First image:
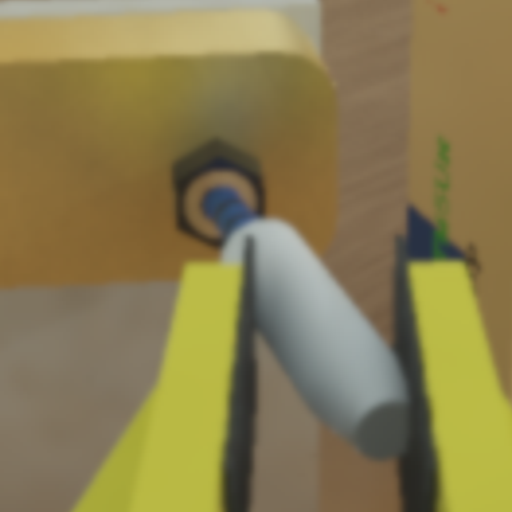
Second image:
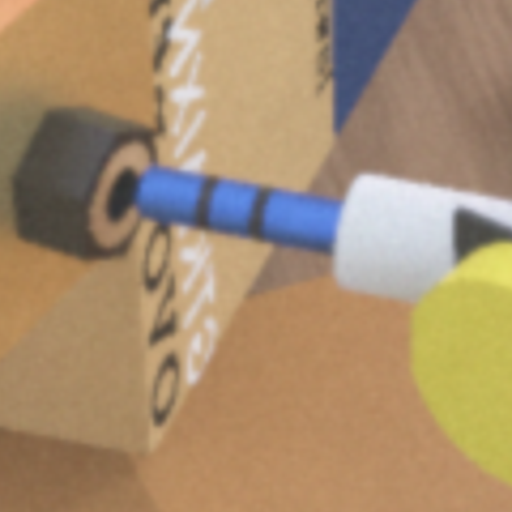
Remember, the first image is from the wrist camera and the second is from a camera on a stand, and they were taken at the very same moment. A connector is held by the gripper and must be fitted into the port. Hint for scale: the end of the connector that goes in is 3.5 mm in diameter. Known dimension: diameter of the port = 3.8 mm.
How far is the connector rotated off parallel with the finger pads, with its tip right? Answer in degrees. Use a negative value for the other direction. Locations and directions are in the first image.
-18
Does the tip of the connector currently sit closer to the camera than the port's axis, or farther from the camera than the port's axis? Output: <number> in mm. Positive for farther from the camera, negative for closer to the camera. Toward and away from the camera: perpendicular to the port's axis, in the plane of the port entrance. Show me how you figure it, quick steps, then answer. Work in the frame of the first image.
The first image: tip at [220, 201], port at [220, 204]
The second image: tip at [141, 190], port at [121, 195]
Let g be the gap along the axis, d the offset away from the first image's camera, and s the offset to the right in the first image
s ≈ 0.1 mm
In the first image it looks -0.3 mm out along the axis: 0.38 g + 0.93 d = -0.3
In the second image it looks 1.1 mm out along the axis: 0.89 g + 0.35 d + 0.28 s = 1.1
Solving: g = 1.6 mm, d = -1.0 mm
Answer: -1.0
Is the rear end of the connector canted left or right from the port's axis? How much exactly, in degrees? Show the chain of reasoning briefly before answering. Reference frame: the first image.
Tip at [220, 201]
30 mm back along its center line: [322, 341]
If it were straight, that would be at [250, 349]
The difference has a component of 71.5 px right
At about 13.38 px/mm, that's 71.5 / 13.38 = 5.3 mm
Its rear end leans asin(5.3 / 30) = 10° that way, so its tip points left
Answer: right, 10°
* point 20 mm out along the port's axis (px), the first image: [238, 295]
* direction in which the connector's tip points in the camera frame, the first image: [-0.31, -0.30, 0.90]
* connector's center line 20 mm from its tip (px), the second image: [447, 249]
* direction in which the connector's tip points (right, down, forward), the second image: [-0.97, -0.18, 0.17]
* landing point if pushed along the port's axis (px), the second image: [119, 183]
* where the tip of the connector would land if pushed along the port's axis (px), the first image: [219, 195]
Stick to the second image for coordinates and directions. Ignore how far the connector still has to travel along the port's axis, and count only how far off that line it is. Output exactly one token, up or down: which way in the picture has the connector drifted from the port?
up
